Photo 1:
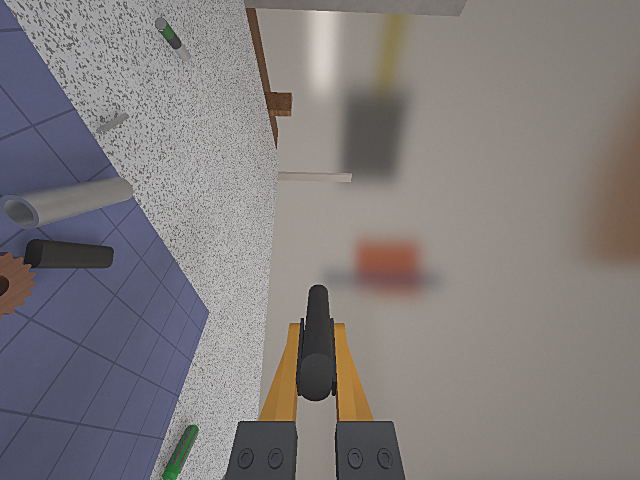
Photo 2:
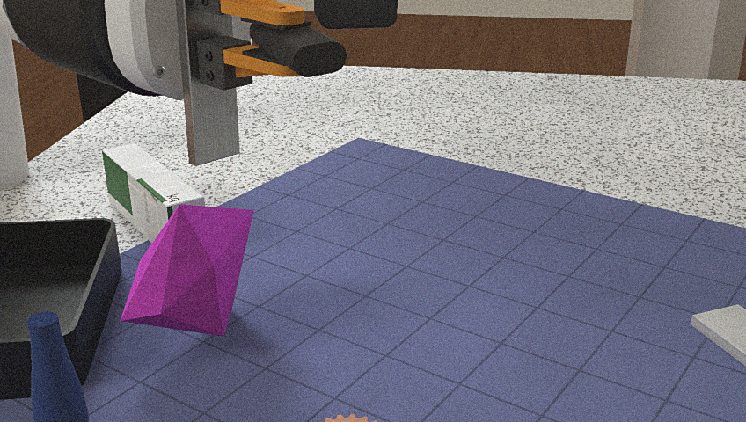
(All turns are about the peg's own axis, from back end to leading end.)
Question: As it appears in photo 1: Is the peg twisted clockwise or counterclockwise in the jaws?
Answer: clockwise

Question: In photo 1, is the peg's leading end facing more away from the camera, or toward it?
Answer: away
